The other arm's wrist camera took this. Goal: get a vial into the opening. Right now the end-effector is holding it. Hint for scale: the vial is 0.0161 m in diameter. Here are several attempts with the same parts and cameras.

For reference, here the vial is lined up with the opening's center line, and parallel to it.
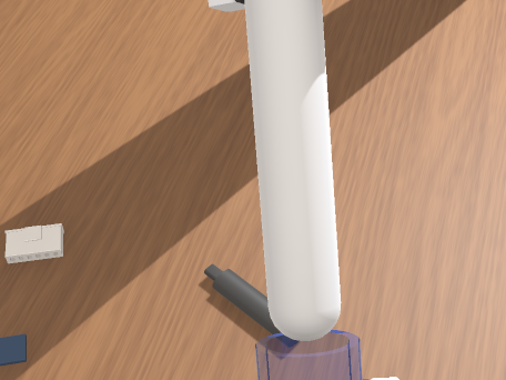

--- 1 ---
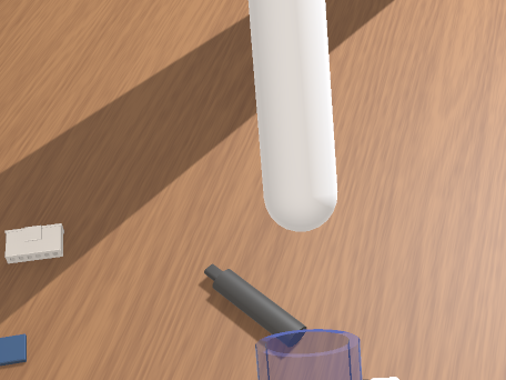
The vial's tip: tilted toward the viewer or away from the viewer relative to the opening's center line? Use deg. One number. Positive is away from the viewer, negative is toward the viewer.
0
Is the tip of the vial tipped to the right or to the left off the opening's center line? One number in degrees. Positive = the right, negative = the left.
0
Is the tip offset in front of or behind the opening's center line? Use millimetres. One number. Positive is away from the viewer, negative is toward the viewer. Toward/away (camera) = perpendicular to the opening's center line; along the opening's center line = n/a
+1

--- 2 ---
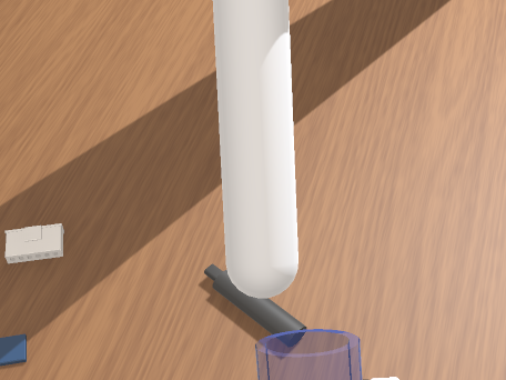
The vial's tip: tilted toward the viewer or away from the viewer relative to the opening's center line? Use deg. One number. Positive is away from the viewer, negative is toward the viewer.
-1
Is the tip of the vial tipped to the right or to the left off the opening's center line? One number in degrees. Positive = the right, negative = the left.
-2
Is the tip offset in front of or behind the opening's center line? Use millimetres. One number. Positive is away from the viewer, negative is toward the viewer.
0

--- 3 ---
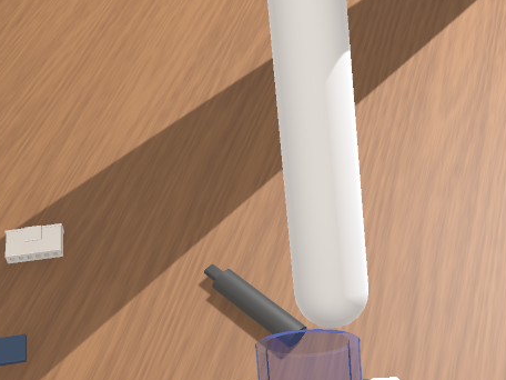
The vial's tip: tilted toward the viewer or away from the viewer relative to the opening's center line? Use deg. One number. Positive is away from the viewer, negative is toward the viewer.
0
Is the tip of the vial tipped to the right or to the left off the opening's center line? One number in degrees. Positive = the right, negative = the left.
+1
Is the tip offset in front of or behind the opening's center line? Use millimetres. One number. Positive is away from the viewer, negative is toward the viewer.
-2

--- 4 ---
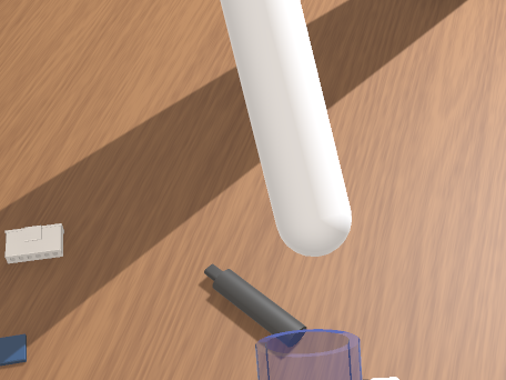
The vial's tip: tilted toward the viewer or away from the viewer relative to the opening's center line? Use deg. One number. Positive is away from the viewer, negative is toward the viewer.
-3
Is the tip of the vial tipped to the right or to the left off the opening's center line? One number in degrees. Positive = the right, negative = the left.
+10
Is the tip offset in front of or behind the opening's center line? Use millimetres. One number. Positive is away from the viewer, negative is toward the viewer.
-4
